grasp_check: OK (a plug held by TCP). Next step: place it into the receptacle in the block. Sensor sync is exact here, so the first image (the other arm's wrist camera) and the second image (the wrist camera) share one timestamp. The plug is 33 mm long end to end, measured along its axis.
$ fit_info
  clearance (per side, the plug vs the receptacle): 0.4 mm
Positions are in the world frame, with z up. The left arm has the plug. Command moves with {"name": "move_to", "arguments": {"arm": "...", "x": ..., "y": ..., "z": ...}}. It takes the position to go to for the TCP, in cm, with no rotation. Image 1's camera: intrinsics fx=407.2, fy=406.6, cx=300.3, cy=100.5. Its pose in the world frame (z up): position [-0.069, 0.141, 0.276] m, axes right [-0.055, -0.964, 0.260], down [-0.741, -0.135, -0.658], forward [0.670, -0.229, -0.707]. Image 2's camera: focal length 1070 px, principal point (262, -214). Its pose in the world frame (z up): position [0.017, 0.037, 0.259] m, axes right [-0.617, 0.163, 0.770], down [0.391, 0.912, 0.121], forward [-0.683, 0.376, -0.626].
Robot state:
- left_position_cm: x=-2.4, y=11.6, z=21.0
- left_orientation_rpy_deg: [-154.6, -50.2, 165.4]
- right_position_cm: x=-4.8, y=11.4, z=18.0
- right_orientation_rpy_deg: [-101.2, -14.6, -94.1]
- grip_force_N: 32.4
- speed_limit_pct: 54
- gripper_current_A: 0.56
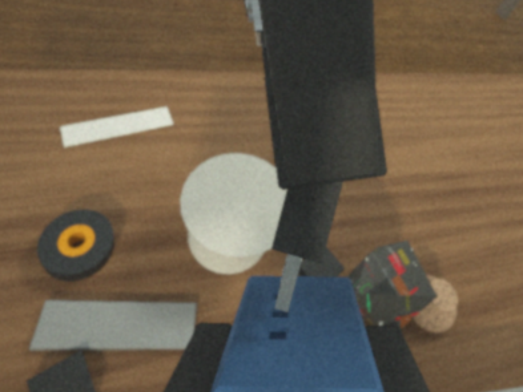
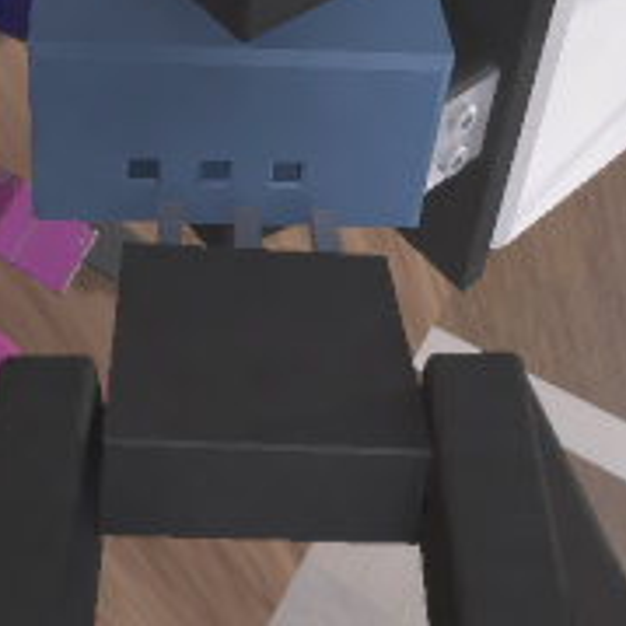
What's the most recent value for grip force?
32.4 N

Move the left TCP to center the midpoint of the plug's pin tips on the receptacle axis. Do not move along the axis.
{"name": "move_to", "arguments": {"arm": "left", "x": -2.2, "y": 11.6, "z": 20.7}}
